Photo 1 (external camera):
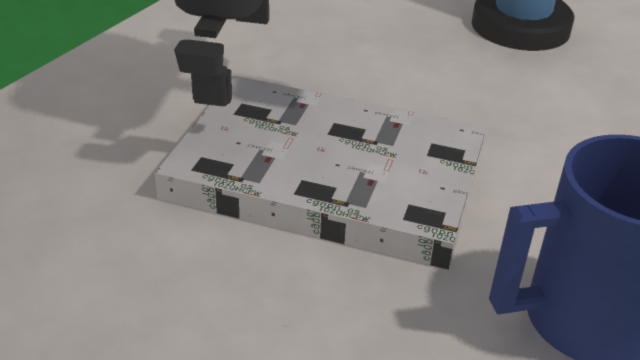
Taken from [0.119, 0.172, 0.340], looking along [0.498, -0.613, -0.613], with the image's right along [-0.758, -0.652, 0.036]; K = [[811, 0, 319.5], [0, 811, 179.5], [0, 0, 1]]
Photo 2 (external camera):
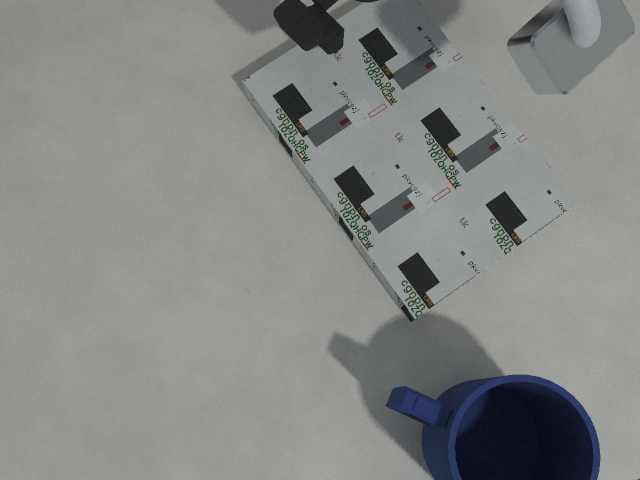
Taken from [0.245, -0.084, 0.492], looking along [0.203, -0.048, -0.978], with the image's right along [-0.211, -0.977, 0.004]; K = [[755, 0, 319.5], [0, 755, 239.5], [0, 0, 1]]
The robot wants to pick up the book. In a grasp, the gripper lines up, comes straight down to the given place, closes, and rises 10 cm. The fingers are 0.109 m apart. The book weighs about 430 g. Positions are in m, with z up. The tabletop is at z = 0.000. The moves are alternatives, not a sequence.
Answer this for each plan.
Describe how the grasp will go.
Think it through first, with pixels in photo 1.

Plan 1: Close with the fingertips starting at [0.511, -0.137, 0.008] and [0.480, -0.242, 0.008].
Open fingertips: [171, 123] and [299, 84]
Their height above the table: 0.008 m
Way in: clear.
The fingers overlap it by 0.014 m from their tips.
They meet a corner or a slope.
That's too steep for friction to hold.
Answer: It slips out as the fingers close.

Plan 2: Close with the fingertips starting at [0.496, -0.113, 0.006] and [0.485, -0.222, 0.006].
Open fingertips: [160, 147] and [277, 93]
Their height above the table: 0.006 m
Way in: clear.
The fingers overlap it by 0.015 m from their tips.
They meet a corner or a slope.
That's too steep for friction to hold.
Answer: It slips out as the fingers close.
